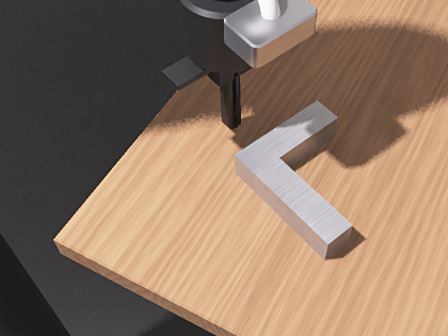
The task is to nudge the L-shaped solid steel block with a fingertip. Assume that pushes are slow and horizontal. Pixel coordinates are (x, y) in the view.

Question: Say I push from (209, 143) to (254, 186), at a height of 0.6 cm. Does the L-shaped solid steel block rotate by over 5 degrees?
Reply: Yes
